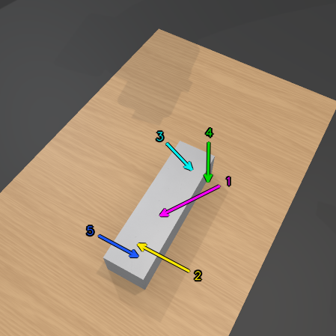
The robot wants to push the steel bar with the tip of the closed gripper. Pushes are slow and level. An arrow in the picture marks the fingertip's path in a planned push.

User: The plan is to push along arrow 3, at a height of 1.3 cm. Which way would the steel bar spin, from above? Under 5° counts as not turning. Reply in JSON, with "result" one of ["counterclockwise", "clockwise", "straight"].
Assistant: {"result": "clockwise"}
